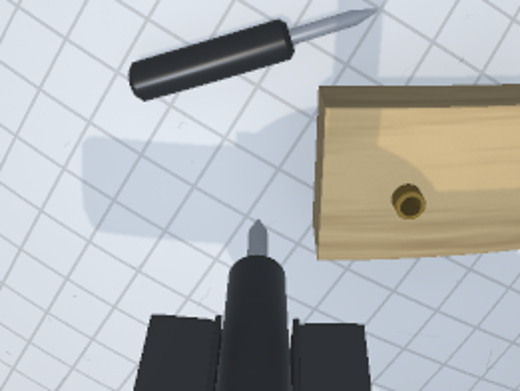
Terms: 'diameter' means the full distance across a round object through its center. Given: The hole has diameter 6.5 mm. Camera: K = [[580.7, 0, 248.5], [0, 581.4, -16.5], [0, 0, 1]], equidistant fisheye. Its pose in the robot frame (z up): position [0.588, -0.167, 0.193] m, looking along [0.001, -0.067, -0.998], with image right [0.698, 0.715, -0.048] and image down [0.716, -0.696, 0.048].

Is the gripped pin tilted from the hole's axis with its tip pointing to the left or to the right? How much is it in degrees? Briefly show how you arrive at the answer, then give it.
Tip at [258, 220]
50 mm back along its center line: [255, 323]
If it were straight, that would be at [250, 317]
The difference has a component of 3.2 px to the right
At about 4.62 px/mm, that's 3.2 / 4.62 = 0.7 mm
Its tail end leans asin(0.7 / 50) = 1° that way, so its tip points to the left
Answer: left, 1 degree
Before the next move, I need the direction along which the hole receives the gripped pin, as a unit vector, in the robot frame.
[0.00, 0.00, -1.00]
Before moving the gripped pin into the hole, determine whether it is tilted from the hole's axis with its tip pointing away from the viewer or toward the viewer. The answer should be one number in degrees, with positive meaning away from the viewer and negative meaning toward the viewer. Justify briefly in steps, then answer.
If it were straight, the gripped pin would be seen about 26° from end-on
It's seen about 28° from end-on
Its tail end leans 28 - 26 = 2° away from the viewer, so its tip points toward the viewer
Answer: -2
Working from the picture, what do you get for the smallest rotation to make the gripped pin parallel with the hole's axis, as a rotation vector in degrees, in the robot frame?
[0, -2, 0]
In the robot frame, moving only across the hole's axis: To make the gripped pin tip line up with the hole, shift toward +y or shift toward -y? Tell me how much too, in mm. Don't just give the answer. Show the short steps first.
Move to the right ≈ 44.4 mm, along [0.51, 0.86, 0.00]
Move away from the viewer ≈ 7.0 mm, along [0.86, -0.51, 0.00]
y: 44.4 × 0.86 + 7.0 × -0.51 = 34.6 mm
Answer: +y, 34.6 mm
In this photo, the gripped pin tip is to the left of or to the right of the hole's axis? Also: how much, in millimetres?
left, 44.4 mm
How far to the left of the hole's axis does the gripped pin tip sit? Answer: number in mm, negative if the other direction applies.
44.4
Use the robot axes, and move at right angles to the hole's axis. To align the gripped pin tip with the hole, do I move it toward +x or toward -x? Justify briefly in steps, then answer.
Move to the right ≈ 44.4 mm, along [0.51, 0.86, 0.00]
Move away from the viewer ≈ 7.0 mm, along [0.86, -0.51, 0.00]
x: 44.4 × 0.51 + 7.0 × 0.86 = 28.7 mm
Answer: +x
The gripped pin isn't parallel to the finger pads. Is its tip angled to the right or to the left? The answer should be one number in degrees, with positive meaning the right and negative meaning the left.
-1
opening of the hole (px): [411, 206]
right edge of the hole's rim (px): [421, 203]
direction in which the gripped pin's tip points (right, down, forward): [0.03, -0.08, 1.00]
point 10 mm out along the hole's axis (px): [418, 220]
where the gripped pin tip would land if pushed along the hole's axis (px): [258, 219]
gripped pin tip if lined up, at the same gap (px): [411, 206]
